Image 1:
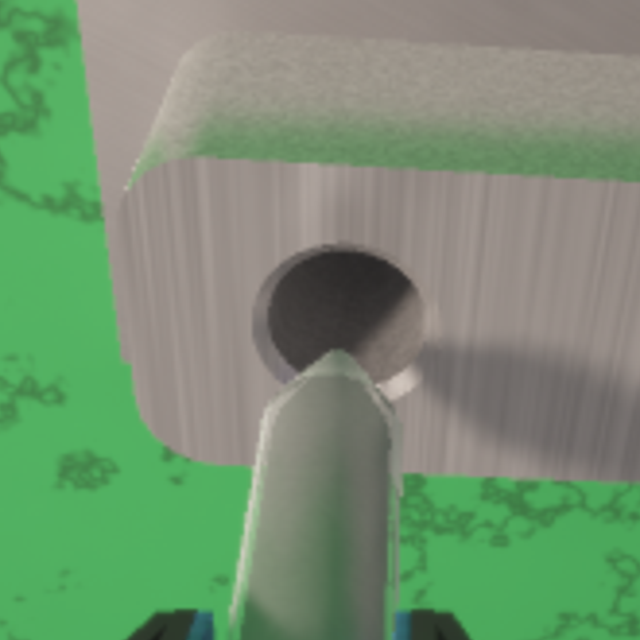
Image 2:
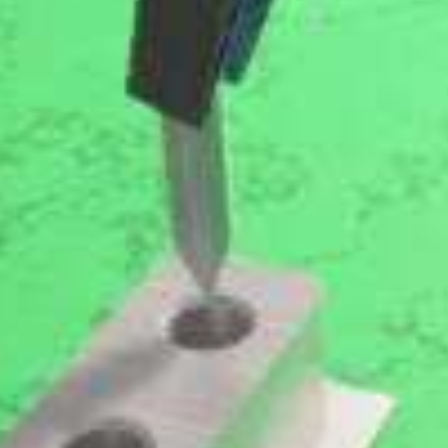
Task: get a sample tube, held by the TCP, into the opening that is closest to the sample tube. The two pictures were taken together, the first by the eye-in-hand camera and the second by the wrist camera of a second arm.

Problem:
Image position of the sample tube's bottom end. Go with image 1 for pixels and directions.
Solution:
[338, 363]

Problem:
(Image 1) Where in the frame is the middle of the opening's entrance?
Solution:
[346, 330]

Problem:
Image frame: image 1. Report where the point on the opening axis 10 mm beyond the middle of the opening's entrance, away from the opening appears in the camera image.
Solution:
[342, 383]

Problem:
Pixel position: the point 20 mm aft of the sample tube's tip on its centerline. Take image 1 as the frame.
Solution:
[326, 488]

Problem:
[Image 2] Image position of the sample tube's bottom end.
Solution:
[206, 292]

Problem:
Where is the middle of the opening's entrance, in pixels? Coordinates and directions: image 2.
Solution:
[208, 321]

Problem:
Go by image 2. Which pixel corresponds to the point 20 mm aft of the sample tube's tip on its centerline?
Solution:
[198, 203]

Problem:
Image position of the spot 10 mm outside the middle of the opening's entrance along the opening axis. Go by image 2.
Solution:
[204, 278]

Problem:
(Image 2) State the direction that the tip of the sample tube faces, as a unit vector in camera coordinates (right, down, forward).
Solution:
[0.01, 0.78, 0.62]

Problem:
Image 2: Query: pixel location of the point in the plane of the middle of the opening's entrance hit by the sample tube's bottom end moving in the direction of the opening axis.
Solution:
[209, 319]

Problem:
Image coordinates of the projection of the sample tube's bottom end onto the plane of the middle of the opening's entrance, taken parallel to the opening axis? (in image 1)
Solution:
[341, 329]

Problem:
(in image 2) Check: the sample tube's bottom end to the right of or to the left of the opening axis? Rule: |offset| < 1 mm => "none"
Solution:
none

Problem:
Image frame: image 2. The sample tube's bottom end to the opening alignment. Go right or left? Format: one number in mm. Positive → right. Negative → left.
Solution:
-0.3

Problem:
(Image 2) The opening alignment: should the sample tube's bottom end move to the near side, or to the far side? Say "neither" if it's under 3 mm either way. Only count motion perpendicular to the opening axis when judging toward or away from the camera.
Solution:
neither

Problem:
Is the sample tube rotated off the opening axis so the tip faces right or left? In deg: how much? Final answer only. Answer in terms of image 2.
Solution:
0 degrees
